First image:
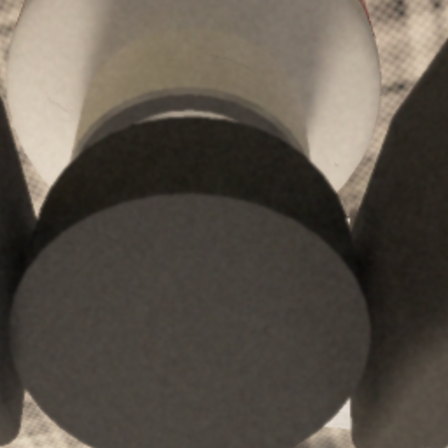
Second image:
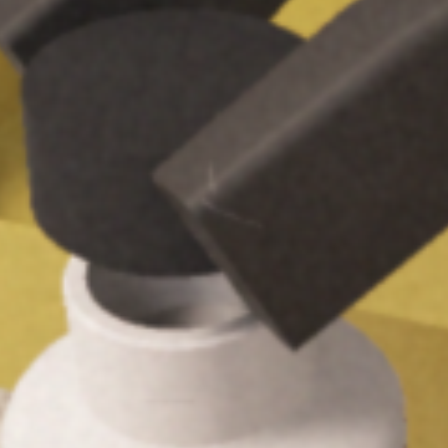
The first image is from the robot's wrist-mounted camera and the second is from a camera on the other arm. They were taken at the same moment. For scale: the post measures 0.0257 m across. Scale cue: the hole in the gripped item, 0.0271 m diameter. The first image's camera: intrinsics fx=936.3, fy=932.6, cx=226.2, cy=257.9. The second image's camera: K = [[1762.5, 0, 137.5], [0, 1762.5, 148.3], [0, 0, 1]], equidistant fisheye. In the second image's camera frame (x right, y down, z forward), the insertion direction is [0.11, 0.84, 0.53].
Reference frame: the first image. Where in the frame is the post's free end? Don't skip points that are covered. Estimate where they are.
(190,200)
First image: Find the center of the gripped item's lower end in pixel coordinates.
(193,256)
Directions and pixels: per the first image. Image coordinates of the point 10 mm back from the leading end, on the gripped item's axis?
(191,322)
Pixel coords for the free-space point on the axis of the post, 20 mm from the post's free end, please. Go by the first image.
(184,332)
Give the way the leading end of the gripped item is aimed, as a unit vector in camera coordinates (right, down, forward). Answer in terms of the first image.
[-0.01, -0.57, 0.82]
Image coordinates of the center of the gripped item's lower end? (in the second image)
(179,194)
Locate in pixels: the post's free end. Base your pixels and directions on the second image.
(185,267)
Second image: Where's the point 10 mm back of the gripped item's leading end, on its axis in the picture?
(176,107)
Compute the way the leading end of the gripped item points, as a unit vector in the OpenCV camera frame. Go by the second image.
[0.05, 0.86, 0.50]
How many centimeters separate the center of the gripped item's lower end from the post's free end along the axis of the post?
0.94 cm
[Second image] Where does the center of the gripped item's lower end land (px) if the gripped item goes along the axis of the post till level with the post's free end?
(188,270)
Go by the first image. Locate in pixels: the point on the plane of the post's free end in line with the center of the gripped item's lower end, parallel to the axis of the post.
(195,200)
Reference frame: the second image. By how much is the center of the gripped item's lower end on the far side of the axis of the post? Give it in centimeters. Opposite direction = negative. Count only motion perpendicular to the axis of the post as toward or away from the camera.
-0.05
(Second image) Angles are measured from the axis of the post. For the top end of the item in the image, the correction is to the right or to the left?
left
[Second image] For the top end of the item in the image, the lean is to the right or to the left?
right
